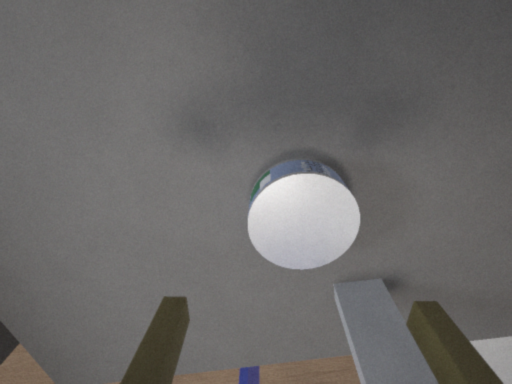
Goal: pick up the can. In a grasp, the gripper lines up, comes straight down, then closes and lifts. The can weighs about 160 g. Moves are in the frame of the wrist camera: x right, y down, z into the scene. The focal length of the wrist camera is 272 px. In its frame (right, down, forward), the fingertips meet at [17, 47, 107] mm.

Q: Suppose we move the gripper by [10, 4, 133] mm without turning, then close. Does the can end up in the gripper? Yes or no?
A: No

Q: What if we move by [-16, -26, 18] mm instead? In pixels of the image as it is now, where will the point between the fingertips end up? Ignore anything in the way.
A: [257, 238]

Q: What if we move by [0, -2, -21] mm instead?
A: [309, 334]

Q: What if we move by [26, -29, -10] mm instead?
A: [375, 242]
